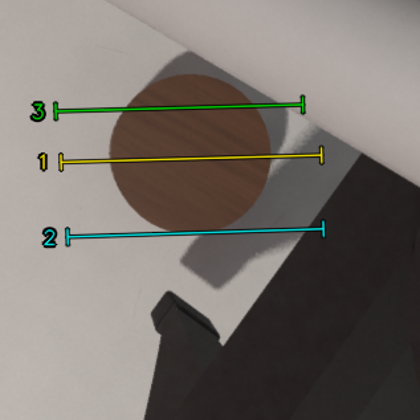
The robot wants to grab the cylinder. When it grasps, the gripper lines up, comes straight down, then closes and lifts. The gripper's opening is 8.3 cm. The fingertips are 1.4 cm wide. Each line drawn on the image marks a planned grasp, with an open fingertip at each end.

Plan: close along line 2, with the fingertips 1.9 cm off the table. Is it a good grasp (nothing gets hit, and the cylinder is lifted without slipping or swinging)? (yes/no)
no
